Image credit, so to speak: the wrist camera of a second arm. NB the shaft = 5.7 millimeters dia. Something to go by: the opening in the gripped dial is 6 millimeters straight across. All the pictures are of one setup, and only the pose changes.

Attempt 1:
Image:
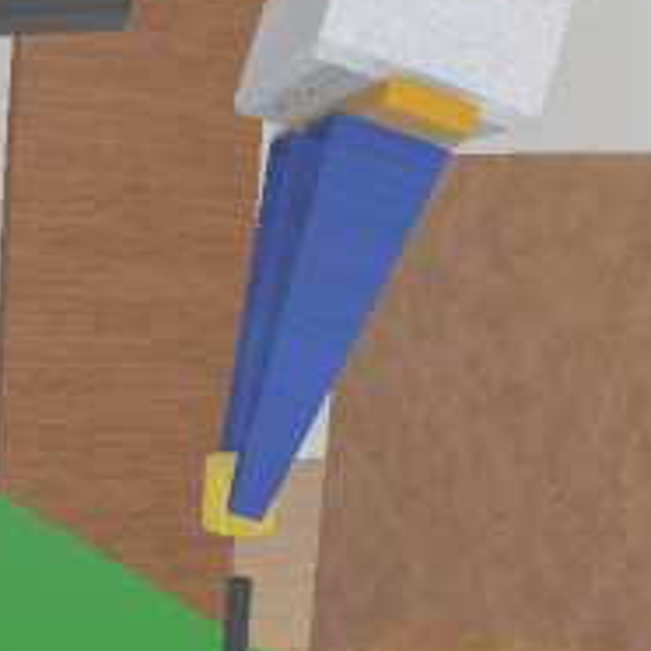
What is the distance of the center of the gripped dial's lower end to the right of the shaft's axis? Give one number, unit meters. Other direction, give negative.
-0.001

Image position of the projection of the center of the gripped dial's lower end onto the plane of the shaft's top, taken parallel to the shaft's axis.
(235, 573)

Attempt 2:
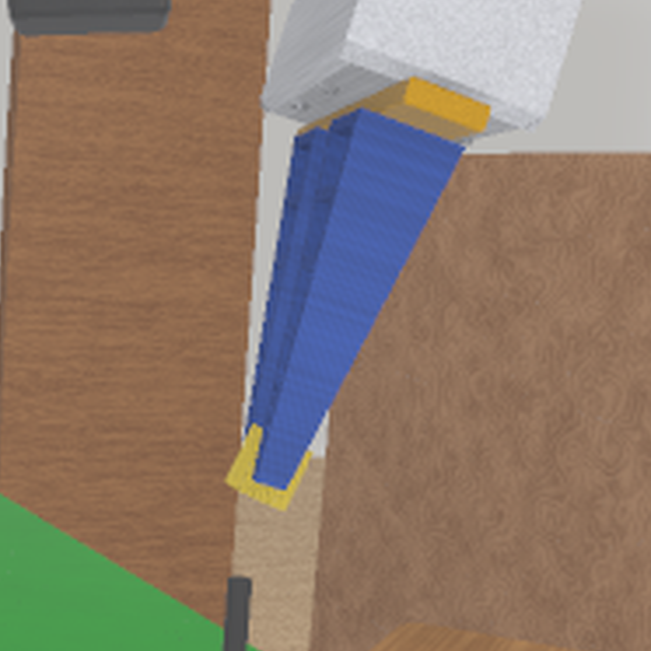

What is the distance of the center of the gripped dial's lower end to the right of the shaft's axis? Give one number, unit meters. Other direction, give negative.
0.002

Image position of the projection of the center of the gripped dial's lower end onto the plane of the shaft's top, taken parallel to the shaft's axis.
(251, 554)

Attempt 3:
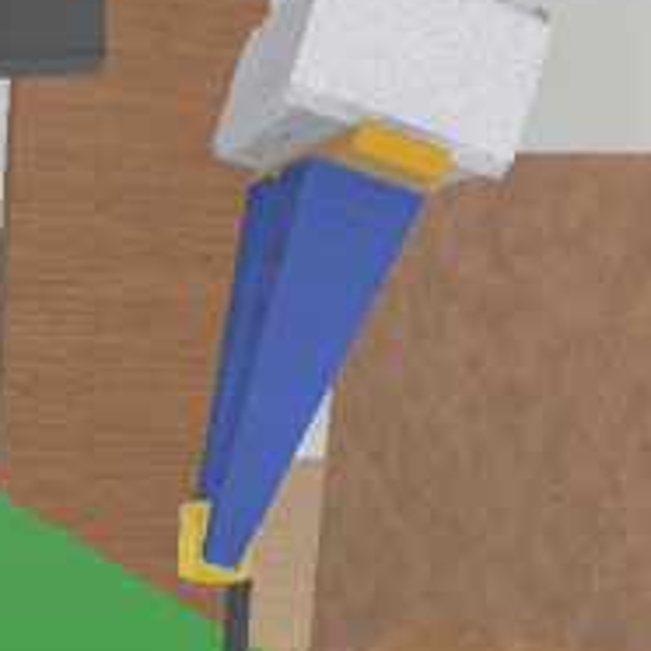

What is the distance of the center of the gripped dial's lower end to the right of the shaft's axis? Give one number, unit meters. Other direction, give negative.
-0.006

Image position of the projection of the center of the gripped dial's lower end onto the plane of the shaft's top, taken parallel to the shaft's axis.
(213, 576)

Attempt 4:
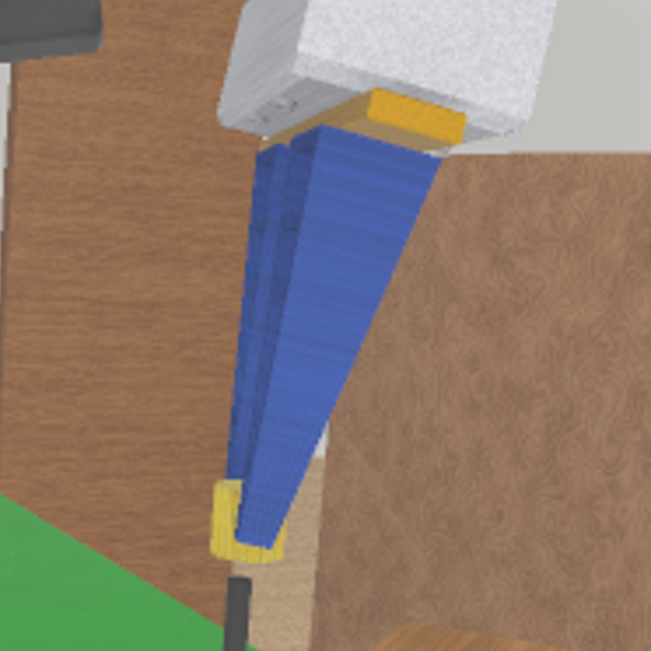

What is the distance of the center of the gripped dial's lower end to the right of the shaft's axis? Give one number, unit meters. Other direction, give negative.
0.001

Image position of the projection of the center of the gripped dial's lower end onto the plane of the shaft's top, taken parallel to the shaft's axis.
(244, 582)

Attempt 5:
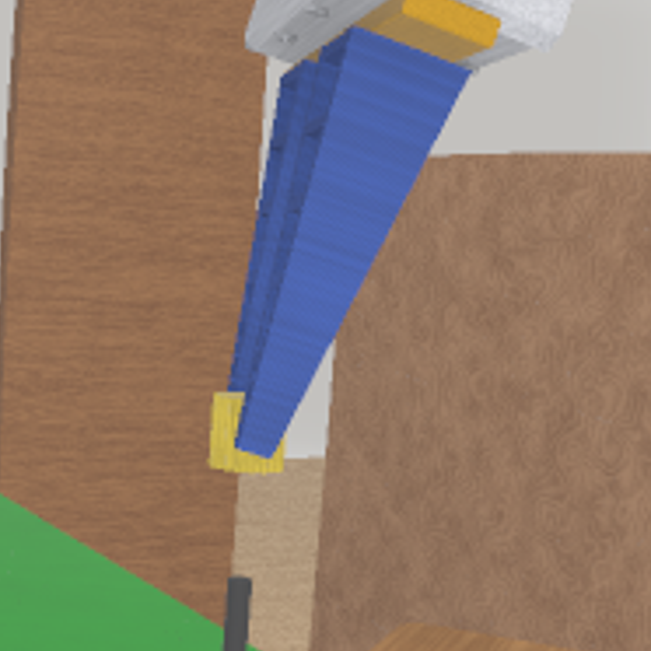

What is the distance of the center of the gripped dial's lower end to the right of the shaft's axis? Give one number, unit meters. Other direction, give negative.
0.000

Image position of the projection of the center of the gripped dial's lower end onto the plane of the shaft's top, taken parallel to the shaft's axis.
(237, 583)

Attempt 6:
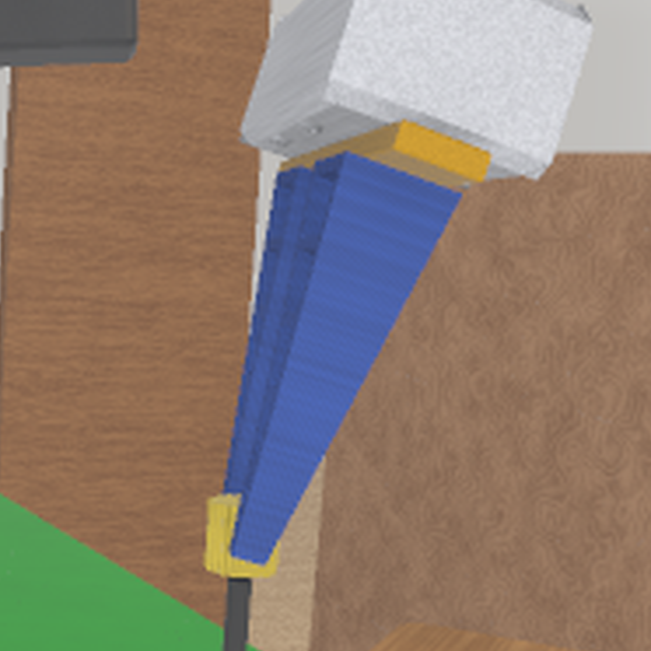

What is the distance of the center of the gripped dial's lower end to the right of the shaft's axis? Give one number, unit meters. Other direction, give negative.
0.000

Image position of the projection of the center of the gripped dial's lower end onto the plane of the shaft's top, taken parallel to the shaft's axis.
(240, 579)

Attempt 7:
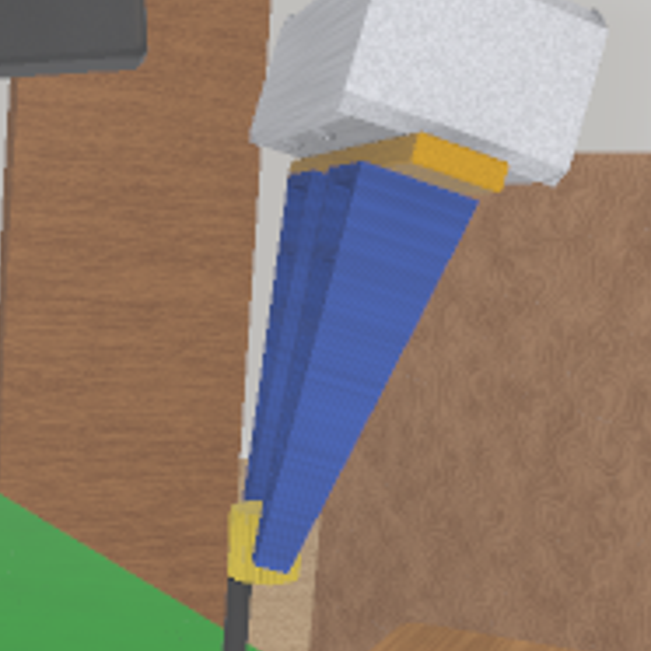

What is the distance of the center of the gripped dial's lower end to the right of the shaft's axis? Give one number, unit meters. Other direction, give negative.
0.005

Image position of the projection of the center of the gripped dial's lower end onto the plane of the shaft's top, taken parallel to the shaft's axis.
(263, 580)

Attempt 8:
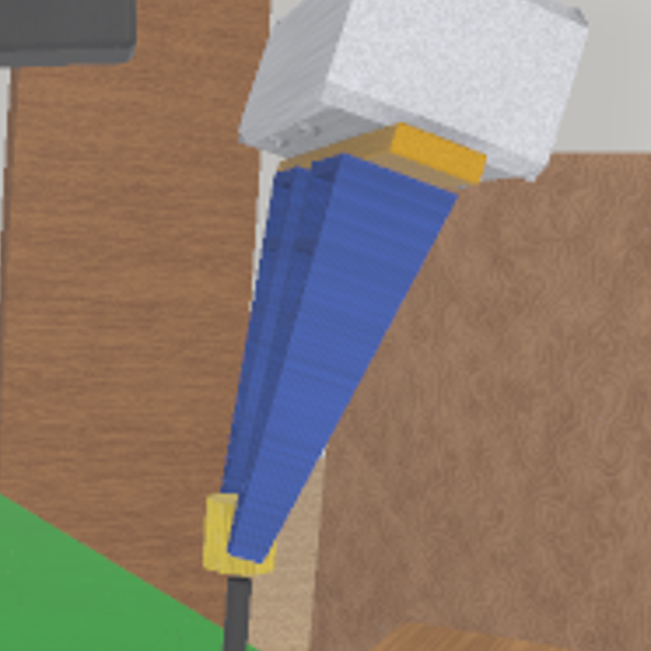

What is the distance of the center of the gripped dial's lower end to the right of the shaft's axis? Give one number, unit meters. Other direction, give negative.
-0.001

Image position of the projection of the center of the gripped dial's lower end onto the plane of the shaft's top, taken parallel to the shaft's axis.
(237, 577)
